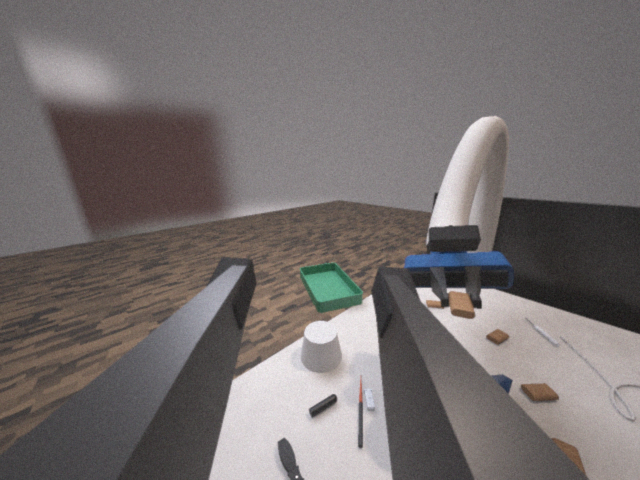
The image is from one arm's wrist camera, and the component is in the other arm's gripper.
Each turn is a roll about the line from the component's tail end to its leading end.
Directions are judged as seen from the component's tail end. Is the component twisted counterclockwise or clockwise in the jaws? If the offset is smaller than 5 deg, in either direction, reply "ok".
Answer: counterclockwise
